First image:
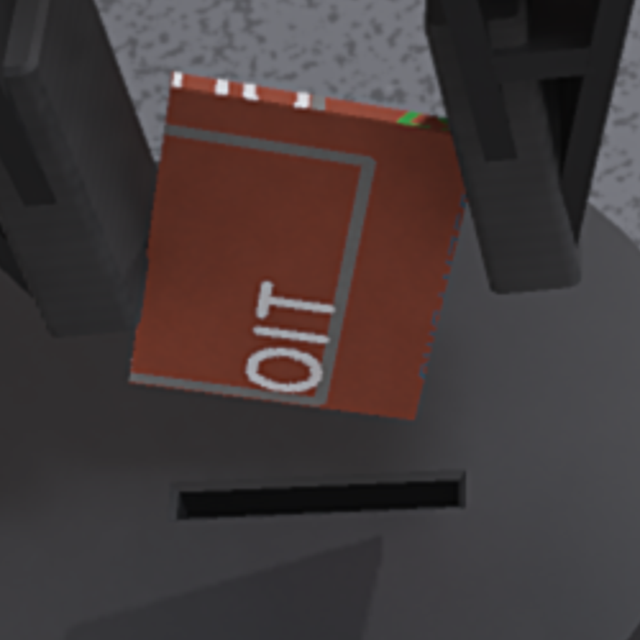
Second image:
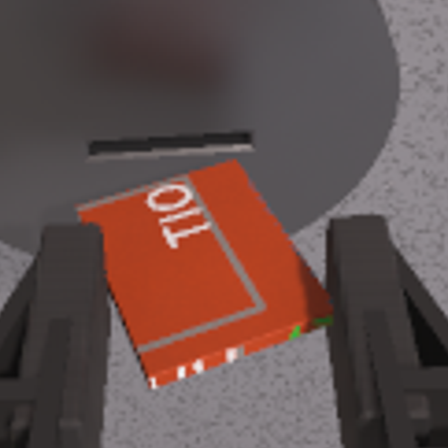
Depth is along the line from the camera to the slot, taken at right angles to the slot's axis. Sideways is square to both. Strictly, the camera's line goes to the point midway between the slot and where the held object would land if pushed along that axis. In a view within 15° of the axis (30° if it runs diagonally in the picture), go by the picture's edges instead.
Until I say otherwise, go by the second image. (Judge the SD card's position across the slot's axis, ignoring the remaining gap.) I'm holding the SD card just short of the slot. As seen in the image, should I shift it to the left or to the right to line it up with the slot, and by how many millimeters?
To the right, 2.1 mm
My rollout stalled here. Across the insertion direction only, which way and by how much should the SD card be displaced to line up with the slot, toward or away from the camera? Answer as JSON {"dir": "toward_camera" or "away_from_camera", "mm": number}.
{"dir": "away_from_camera", "mm": 3.4}
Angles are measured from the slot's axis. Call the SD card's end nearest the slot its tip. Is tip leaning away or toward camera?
away
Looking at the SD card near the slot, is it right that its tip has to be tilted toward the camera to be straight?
Yes
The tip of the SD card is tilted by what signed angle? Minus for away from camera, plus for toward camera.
-11°
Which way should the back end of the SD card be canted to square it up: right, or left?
It should be canted left.
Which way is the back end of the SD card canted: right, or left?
It's canted right.
